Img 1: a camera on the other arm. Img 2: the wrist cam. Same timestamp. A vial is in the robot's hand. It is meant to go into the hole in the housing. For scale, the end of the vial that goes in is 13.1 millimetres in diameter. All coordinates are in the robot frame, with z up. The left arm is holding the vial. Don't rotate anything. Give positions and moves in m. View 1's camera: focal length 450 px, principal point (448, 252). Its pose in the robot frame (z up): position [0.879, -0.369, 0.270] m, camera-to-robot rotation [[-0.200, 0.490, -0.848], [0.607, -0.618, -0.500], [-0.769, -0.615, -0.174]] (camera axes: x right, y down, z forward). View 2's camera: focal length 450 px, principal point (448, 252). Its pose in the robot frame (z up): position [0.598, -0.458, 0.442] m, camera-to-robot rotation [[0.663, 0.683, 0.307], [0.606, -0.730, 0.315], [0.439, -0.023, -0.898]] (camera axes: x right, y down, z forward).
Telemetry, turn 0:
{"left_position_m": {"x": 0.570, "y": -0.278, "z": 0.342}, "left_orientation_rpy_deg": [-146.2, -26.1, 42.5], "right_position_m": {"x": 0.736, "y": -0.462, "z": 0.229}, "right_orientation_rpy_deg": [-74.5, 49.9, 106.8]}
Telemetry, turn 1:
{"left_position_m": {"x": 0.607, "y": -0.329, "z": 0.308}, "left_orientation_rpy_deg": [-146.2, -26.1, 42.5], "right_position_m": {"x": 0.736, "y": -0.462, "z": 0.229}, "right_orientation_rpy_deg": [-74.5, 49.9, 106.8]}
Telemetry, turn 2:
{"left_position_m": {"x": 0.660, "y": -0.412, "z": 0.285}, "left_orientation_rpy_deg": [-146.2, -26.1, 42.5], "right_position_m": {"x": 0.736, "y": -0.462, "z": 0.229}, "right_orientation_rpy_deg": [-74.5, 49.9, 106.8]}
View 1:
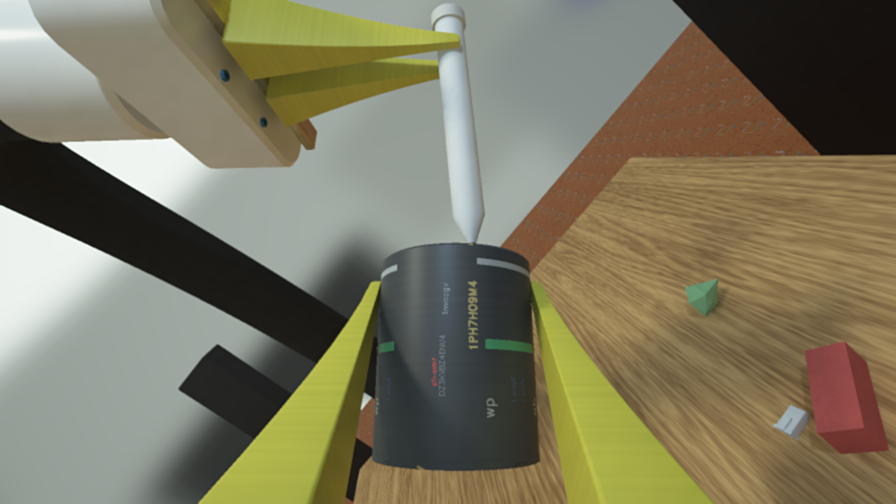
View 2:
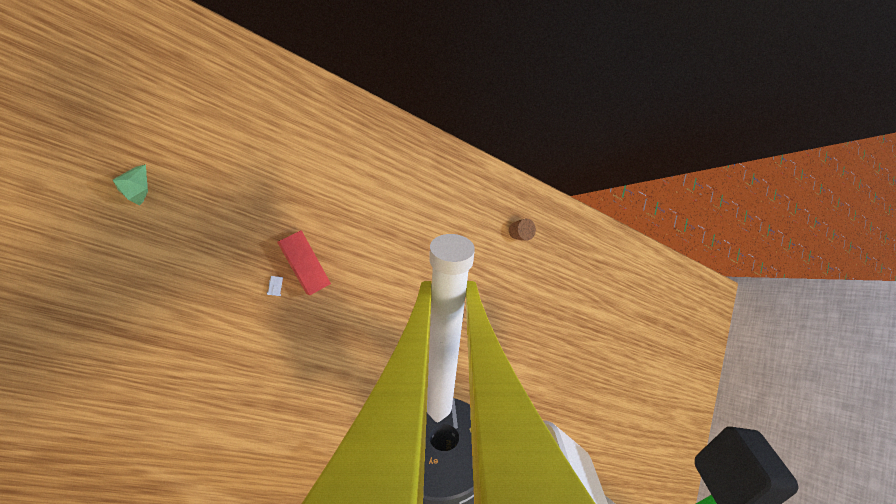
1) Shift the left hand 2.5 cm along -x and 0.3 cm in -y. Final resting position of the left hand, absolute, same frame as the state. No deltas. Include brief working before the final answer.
Now at {"x": 0.660, "y": -0.412, "z": 0.285}
Move by {"x": -0.025, "y": -0.003, "z": 0.000}
x: 0.660 - 0.025 = 0.635
y: -0.412 - 0.003 = -0.415
z: 0.285 + 0.000 = 0.285
=> {"x": 0.635, "y": -0.415, "z": 0.285}

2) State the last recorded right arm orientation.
[-74.5, 49.9, 106.8]
